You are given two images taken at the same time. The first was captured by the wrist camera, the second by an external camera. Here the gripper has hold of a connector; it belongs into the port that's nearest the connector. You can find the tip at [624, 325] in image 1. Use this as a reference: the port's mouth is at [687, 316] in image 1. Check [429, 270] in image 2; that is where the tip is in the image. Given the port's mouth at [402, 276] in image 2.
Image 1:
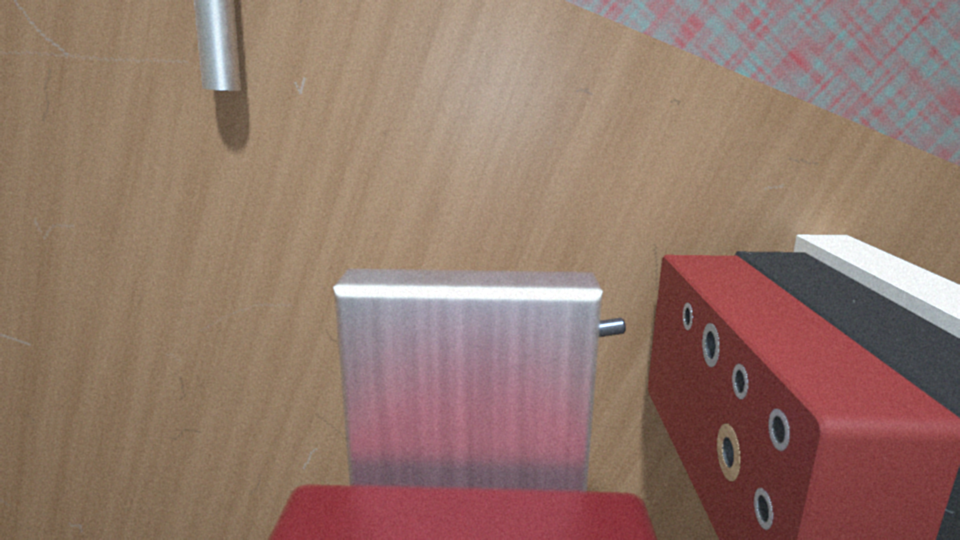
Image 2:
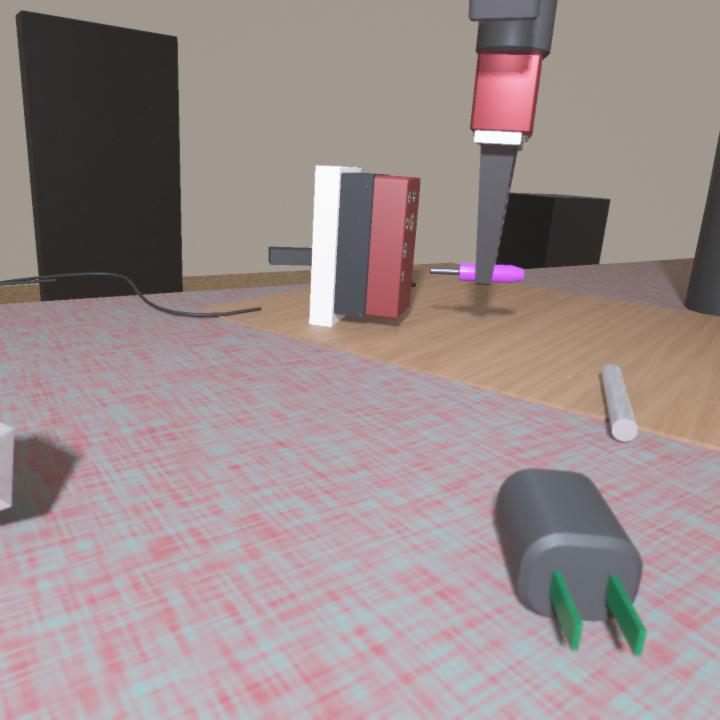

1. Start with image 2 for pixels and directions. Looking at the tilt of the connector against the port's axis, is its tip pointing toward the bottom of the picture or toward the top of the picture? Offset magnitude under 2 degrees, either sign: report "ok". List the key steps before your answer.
Tip at [429, 270]
50 mm back along its center line: [512, 274]
If it were straight, that would be at [512, 278]
The difference has a component of 4.6 px toward the top of the picture
At about 1.68 px/mm, that's 4.6 / 1.68 = 2.7 mm
Its back end leans asin(2.7 / 50) = 3° that way, so its tip points toward the bottom of the picture
Final answer: Down
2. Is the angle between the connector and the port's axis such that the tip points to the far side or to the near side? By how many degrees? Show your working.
If it were straight, the connector would be seen about 82° from end-on
It's seen about 91° from end-on
Its back end leans 91 - 82 = 9° to the far side, so its tip points to the near side
Final answer: 9 degrees to the near side
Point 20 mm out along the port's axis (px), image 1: [605, 315]
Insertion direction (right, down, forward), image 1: [1.00, 0.01, -0.03]
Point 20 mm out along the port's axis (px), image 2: [434, 279]
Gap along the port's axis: 16.4 mm
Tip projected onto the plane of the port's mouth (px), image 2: [403, 267]
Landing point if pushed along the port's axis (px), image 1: [694, 326]
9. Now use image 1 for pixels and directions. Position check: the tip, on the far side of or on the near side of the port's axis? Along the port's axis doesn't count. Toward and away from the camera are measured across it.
Near side
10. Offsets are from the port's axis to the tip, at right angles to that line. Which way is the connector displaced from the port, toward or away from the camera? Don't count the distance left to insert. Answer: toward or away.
toward
